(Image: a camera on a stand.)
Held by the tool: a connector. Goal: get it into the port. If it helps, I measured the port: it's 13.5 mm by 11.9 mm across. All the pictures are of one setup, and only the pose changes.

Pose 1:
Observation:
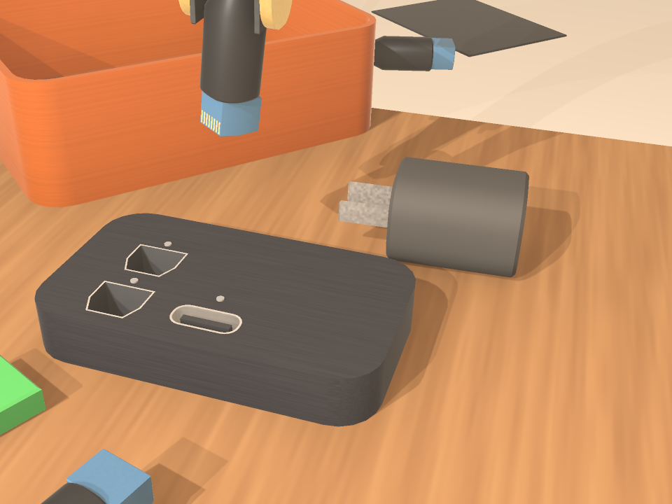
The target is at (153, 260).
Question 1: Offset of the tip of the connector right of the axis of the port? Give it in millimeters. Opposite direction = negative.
22.1

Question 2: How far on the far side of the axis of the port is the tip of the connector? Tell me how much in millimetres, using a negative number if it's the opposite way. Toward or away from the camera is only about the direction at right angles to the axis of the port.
18.4

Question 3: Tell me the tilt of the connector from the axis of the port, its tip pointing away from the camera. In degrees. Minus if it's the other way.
3

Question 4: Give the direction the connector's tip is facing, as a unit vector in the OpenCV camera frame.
[-0.14, 0.82, 0.56]

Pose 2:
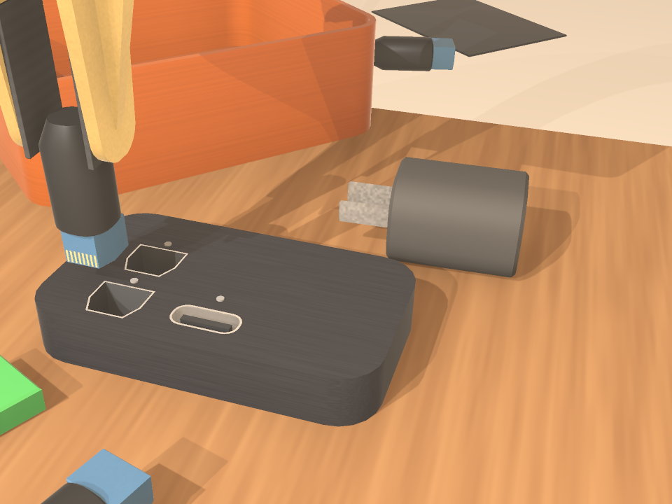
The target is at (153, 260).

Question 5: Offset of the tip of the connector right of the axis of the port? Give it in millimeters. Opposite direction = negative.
-14.3

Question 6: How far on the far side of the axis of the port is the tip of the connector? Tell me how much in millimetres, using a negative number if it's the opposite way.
-5.2

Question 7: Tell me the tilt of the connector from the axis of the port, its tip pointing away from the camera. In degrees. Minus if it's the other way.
3

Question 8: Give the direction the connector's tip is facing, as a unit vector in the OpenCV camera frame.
[-0.01, 0.82, 0.58]

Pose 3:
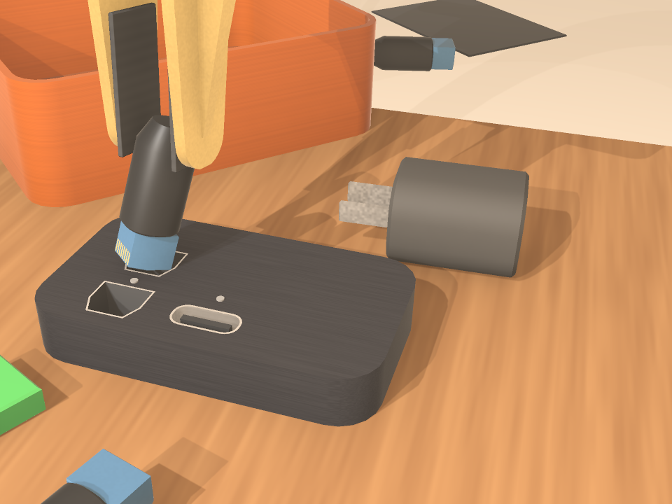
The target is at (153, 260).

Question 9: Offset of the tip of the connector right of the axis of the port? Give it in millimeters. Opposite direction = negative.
-3.0

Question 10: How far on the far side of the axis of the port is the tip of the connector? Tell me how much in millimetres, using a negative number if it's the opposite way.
-1.5

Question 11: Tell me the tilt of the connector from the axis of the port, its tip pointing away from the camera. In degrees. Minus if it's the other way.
-5

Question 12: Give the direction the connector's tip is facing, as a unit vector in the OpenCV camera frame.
[-0.29, 0.88, 0.37]

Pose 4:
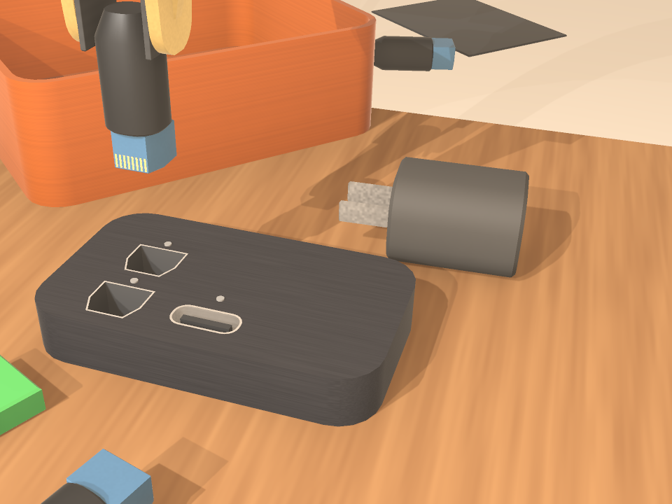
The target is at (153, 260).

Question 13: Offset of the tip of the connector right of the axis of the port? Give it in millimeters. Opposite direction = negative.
0.0

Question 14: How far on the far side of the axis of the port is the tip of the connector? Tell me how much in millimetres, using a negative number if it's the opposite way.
0.0

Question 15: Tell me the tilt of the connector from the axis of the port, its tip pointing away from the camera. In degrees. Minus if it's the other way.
0

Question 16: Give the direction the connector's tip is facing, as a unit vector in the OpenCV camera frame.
[-0.03, 0.85, 0.53]

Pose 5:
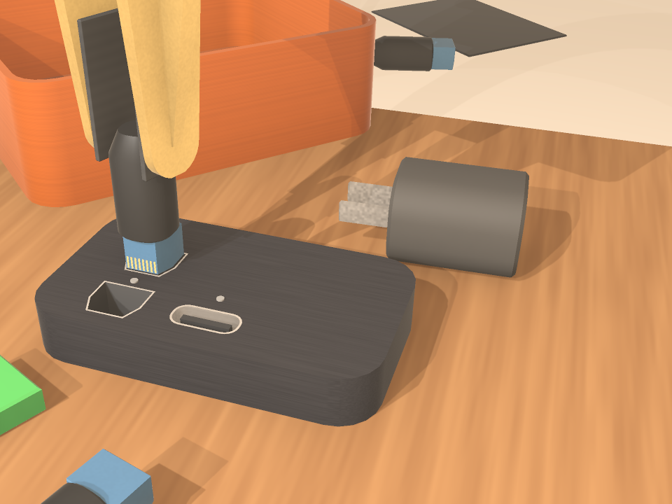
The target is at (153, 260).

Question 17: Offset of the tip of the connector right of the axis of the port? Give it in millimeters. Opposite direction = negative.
-0.2

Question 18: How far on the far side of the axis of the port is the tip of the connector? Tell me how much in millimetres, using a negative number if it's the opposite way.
-0.2

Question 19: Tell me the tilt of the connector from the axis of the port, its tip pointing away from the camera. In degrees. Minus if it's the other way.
0

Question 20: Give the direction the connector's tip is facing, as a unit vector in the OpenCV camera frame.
[-0.03, 0.85, 0.53]
